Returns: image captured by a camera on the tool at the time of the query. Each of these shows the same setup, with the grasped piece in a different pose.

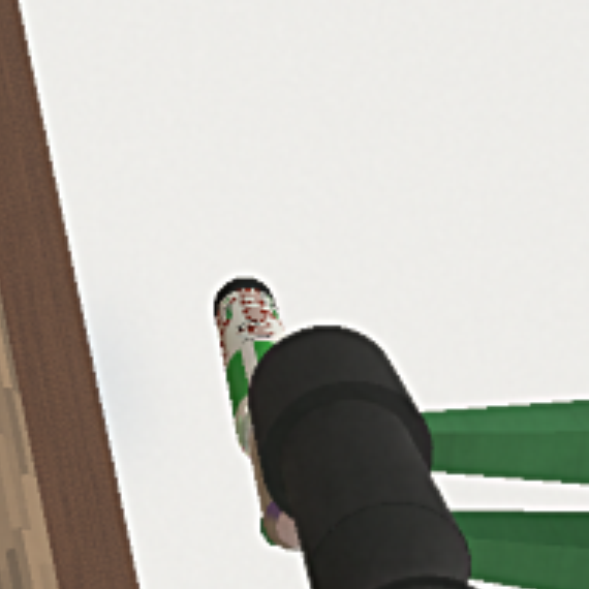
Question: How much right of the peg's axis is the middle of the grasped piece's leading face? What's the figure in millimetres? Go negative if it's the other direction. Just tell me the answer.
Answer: 9.7

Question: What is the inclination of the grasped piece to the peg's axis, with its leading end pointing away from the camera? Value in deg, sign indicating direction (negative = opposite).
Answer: 1

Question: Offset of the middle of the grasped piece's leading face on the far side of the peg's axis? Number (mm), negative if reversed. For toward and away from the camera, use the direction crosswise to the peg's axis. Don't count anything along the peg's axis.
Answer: -25.4

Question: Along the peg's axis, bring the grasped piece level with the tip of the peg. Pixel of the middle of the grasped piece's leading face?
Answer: (317, 382)

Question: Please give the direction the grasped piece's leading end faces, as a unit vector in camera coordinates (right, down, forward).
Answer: [0.01, -0.38, 0.93]

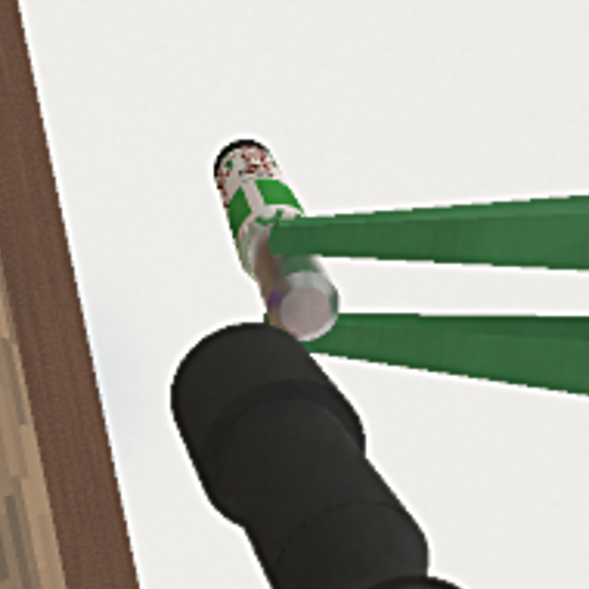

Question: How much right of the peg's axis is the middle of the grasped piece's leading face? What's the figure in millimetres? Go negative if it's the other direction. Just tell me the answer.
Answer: -13.7

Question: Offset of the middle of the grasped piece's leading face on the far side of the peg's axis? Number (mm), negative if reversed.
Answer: 2.6

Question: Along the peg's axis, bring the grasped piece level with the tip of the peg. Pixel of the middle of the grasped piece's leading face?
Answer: (233, 347)

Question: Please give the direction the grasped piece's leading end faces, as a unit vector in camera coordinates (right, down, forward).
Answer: [-0.16, -0.38, 0.91]
